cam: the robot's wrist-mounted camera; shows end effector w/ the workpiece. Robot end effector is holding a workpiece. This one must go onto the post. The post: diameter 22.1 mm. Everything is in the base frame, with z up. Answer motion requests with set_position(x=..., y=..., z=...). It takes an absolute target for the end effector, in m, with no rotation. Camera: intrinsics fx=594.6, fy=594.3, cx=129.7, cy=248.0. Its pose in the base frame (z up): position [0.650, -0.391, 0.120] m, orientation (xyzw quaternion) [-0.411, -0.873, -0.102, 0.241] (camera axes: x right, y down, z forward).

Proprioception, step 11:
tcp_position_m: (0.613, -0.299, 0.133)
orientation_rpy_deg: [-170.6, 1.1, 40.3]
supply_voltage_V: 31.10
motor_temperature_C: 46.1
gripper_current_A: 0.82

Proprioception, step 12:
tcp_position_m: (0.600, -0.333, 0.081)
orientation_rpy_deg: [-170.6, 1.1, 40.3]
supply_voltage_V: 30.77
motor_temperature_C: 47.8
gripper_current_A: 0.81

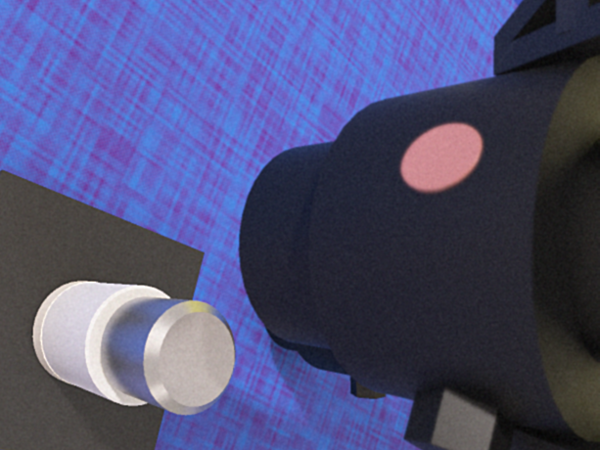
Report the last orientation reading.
[-170.6, 1.1, 40.3]

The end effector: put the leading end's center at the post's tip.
set_position(x=0.619, y=-0.323, z=0.058)

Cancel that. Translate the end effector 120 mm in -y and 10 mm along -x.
set_position(x=0.590, y=-0.453, z=0.081)
